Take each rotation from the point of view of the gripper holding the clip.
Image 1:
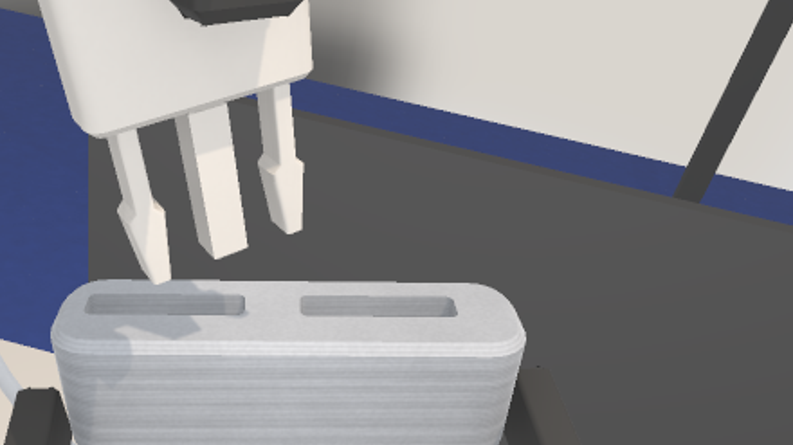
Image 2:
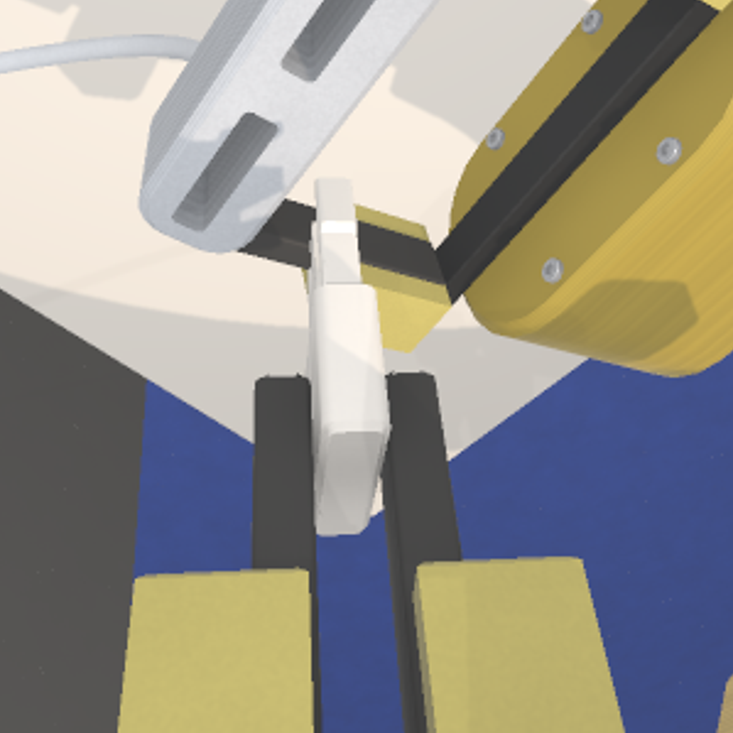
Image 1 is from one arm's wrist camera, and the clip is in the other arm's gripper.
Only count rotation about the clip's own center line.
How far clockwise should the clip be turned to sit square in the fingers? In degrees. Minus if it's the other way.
-3

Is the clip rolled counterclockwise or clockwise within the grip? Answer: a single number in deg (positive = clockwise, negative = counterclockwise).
3
